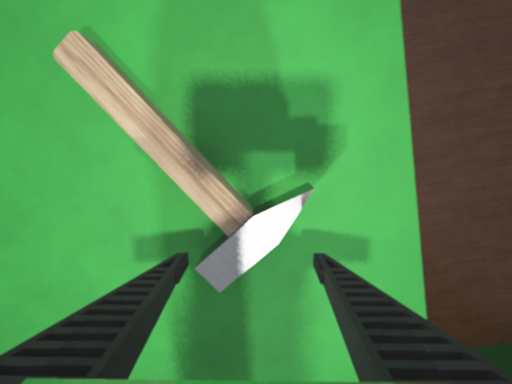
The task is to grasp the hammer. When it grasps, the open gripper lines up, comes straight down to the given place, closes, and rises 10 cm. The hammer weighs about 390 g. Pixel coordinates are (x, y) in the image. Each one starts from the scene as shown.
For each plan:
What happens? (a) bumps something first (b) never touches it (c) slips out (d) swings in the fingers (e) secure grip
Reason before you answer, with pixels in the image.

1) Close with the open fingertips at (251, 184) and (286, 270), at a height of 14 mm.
Way in: clear.
The fingers overlap it by 10 mm from their tips.
Width at the pads: 25 mm
Once gripped, the pads press on it about 10° from head-on.
Weight: about 390 g
Center of mass: (240, 229), 19 mm horizontally from the middle of where it's gripped
The pads can hold that.
Answer: e

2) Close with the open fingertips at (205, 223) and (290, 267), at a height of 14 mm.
Way in: clear.
The fingers overlap it by 10 mm from their tips.
Width at the pads: 27 mm
Once gripped, the pads press on it about 20° from head-on.
Weight: about 390 g
Center of mass: (240, 229), 8 mm horizontally from the middle of where it's gripped
The pads can hold that.
Answer: e
